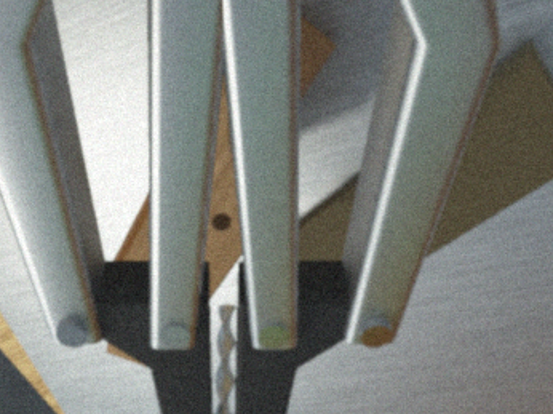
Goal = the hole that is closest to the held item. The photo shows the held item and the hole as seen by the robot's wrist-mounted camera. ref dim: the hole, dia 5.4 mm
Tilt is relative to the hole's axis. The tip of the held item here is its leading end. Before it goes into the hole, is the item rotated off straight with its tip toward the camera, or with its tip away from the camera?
It's rotated with its tip toward the camera.
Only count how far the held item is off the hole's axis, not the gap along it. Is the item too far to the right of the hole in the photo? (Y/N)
Y
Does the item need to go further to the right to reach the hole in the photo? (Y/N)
N
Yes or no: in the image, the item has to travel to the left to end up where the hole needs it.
Yes
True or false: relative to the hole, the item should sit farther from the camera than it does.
True
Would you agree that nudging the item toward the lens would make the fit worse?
Yes
